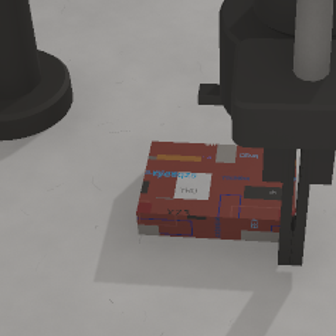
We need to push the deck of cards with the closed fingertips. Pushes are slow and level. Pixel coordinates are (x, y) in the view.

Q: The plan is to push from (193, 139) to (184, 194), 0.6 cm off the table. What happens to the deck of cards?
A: It slides, and turns counterclockwise by about 30° (seen from above).
